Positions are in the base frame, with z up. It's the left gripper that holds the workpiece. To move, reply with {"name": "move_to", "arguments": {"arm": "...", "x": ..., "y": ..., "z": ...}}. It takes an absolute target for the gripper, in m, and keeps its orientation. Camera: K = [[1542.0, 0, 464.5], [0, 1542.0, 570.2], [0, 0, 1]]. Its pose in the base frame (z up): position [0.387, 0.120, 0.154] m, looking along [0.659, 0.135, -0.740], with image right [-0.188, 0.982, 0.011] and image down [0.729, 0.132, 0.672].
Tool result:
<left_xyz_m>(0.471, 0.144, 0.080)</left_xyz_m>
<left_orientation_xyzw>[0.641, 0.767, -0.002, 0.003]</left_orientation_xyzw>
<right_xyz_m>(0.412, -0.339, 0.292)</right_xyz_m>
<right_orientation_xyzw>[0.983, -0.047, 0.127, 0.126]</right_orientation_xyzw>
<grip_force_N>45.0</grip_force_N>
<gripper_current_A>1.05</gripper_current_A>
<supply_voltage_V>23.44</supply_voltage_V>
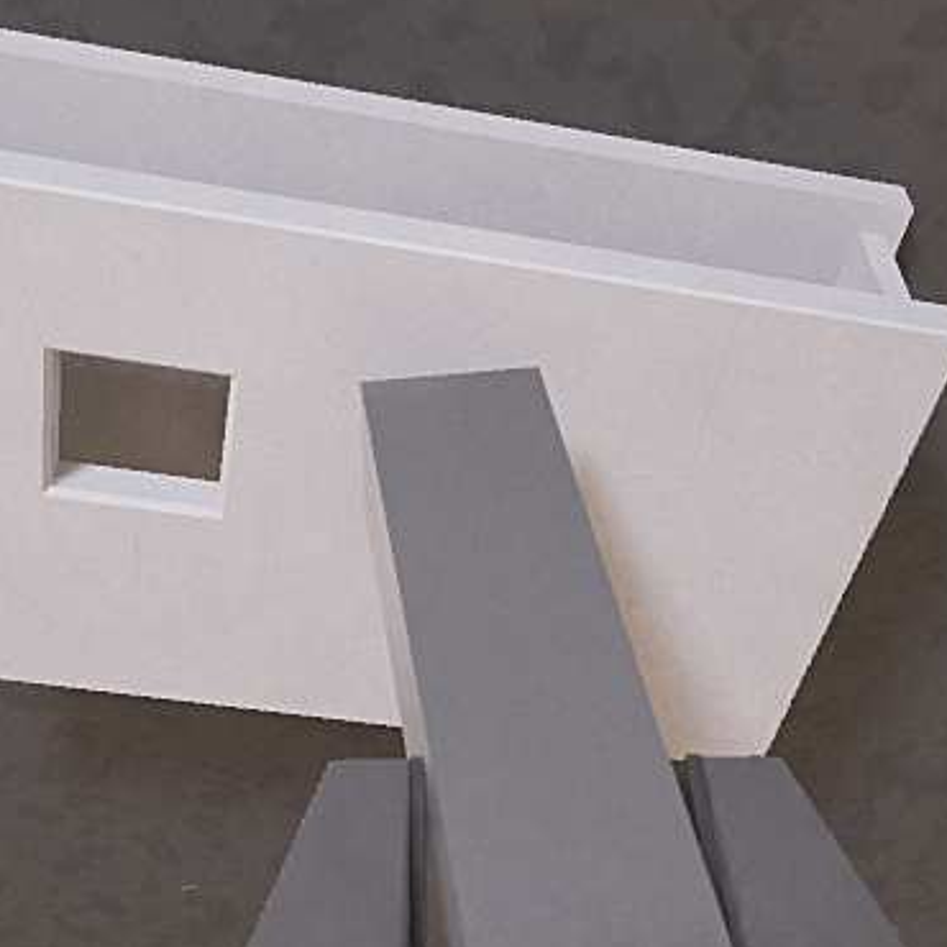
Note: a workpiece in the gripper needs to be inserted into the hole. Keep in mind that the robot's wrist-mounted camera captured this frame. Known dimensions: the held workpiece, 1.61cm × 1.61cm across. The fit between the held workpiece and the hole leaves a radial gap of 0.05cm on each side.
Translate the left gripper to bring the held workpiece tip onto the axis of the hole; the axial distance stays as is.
{"name": "move_to", "arguments": {"arm": "left", "x": 0.484, "y": 0.114, "z": 0.080}}
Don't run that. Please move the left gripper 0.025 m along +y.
{"name": "move_to", "arguments": {"arm": "left", "x": 0.471, "y": 0.169, "z": 0.080}}
